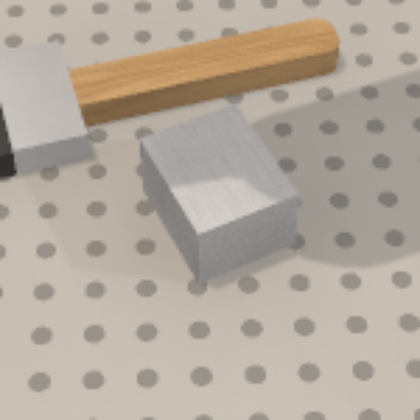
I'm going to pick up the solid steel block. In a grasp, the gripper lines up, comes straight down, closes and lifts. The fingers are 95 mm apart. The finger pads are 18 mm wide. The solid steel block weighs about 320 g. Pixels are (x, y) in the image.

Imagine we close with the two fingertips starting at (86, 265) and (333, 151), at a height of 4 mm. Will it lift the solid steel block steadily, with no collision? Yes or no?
Yes
